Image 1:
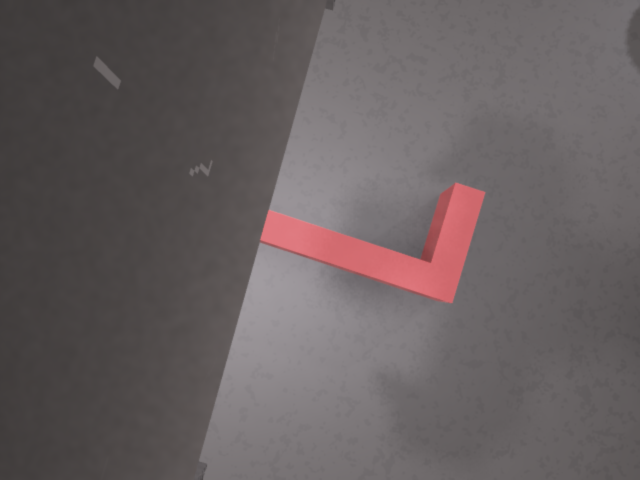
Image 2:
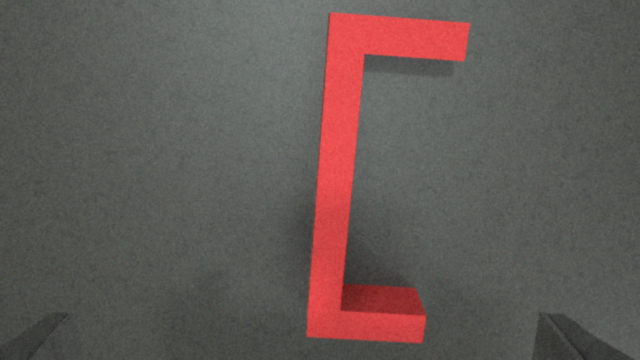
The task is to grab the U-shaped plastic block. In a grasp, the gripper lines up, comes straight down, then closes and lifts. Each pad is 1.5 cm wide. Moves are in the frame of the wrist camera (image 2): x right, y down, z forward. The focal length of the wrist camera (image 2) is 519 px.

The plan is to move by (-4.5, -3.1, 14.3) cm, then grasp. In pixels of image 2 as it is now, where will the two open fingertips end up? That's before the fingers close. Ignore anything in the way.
(122, 188) and (326, 189)

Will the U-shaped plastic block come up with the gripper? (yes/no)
no

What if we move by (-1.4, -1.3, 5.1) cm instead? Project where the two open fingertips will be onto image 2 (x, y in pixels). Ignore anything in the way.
(110, 249) and (426, 250)

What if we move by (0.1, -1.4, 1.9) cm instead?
(118, 263) and (509, 265)
